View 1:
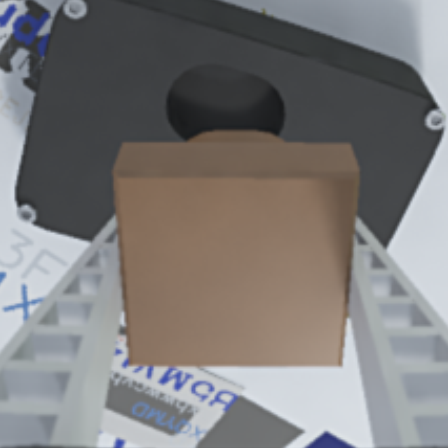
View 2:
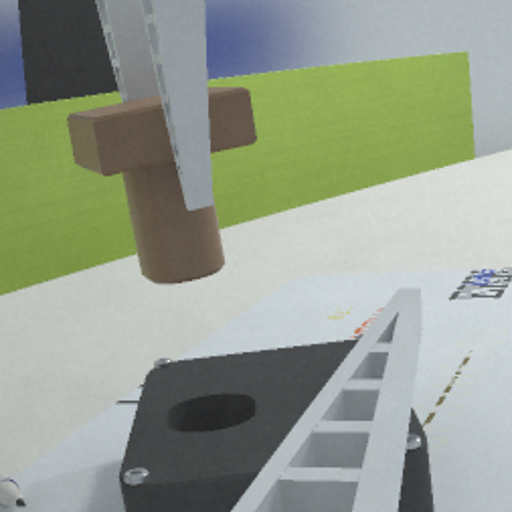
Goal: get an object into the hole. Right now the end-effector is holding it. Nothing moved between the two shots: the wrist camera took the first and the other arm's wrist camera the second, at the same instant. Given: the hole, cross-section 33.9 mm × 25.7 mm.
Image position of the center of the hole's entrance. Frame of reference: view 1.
(225, 111)

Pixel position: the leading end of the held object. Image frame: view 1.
(236, 172)

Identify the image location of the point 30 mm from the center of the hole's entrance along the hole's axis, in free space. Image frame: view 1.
(224, 159)

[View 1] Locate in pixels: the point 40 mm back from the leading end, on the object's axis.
(235, 258)

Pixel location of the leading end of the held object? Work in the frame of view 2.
(183, 271)

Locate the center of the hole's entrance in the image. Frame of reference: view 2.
(211, 412)

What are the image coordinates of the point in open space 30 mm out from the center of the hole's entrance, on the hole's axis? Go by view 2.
(196, 307)

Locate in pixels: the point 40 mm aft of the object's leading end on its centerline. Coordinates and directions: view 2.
(157, 127)

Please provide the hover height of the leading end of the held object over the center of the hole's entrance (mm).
40.0 mm

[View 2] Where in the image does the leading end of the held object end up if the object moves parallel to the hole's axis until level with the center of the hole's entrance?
(202, 411)

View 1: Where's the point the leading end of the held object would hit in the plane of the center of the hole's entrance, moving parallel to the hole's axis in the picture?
(235, 105)

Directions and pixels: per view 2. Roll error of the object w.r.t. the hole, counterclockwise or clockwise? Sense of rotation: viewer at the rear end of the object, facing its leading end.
counterclockwise

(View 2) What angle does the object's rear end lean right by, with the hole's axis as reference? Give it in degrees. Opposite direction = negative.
-4

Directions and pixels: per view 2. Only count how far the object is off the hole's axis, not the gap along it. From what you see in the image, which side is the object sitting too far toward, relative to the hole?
The left

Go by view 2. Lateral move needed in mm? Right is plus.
2.4 mm

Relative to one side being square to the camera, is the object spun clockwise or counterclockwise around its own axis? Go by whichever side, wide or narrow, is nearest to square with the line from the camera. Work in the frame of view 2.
counterclockwise

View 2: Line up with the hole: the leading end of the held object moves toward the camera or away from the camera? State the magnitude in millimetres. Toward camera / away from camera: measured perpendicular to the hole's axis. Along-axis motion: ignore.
toward, 2.2 mm

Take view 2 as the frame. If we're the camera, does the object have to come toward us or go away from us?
toward us

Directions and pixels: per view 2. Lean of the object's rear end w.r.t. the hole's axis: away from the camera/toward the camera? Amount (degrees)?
toward, 2°

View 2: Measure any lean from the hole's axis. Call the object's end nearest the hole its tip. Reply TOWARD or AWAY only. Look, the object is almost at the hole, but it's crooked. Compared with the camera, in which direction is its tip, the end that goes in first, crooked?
AWAY

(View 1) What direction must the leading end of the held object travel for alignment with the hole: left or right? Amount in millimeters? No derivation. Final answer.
left, 2.8 mm

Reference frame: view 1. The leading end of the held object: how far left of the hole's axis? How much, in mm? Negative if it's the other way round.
-2.8
